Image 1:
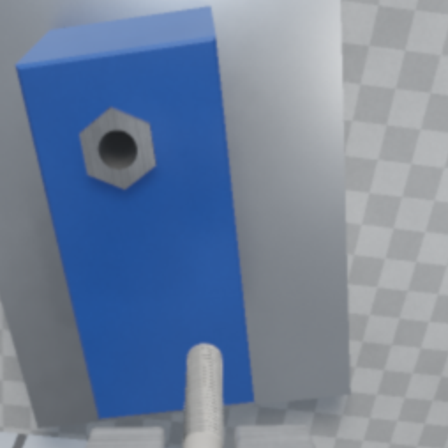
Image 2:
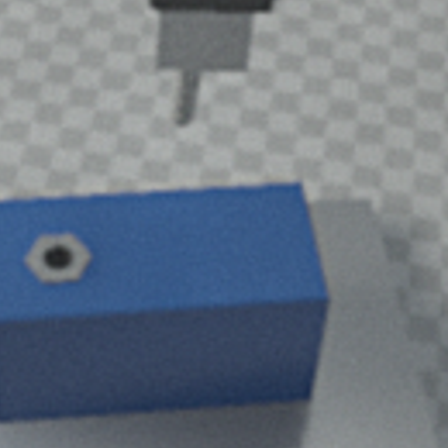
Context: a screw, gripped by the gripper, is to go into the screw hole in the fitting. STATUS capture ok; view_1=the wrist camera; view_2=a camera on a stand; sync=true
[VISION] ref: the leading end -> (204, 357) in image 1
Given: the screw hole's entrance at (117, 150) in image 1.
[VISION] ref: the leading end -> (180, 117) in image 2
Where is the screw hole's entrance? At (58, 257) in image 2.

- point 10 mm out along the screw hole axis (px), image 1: (113, 166)
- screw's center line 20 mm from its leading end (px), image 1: (203, 433)
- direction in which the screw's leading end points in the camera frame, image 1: [0.03, -0.59, 0.81]
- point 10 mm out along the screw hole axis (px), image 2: (57, 229)
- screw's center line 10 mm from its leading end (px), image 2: (185, 86)
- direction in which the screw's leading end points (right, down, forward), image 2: [-0.09, 0.69, 0.72]
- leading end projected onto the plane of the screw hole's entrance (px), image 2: (174, 209)
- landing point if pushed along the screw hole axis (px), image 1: (202, 280)
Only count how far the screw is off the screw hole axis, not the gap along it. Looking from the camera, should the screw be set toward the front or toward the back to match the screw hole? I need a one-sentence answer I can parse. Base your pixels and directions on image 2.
It should be set toward the front.
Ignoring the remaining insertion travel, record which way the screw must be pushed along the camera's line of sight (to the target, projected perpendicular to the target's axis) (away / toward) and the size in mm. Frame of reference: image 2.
Toward, 15.2 mm
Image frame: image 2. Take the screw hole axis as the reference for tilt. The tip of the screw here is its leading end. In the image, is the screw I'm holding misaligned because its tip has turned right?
No
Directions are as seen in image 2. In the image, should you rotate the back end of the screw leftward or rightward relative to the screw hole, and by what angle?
Leftward, 3.6°
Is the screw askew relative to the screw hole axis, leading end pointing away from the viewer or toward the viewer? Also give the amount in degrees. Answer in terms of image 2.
away, 1.5°
